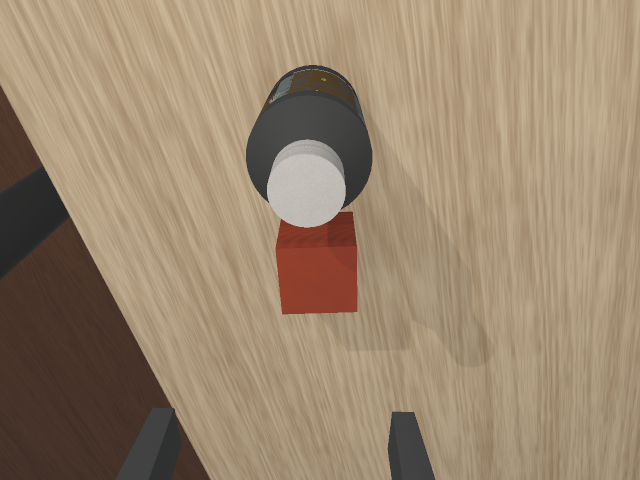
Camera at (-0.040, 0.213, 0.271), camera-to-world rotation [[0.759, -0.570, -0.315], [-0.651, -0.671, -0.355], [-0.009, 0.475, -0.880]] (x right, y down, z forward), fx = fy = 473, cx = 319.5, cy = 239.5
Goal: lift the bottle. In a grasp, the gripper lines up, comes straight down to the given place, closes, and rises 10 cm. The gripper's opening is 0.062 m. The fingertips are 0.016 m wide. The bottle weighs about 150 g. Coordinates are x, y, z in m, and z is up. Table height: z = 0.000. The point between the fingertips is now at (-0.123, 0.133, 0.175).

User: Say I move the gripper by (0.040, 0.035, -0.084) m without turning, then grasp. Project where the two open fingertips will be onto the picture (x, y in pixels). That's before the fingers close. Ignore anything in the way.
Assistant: (235, 162) and (391, 164)

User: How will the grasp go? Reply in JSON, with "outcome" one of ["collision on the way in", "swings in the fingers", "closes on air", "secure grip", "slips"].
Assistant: {"outcome": "secure grip"}
